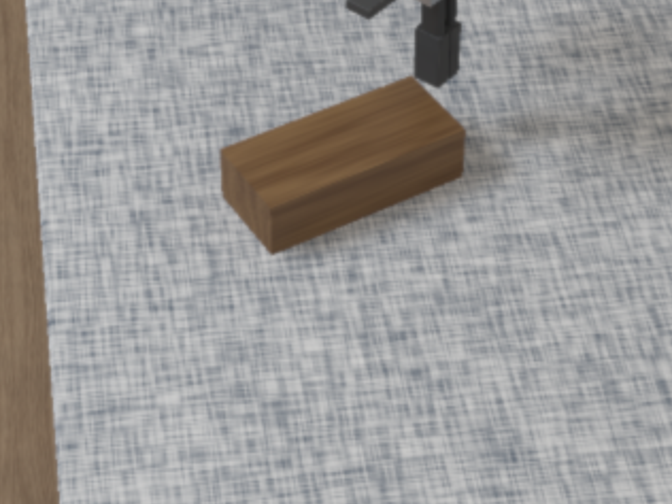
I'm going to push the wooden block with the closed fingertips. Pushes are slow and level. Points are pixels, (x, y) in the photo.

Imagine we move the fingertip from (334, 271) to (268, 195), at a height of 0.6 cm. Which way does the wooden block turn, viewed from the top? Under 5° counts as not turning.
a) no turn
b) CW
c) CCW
b
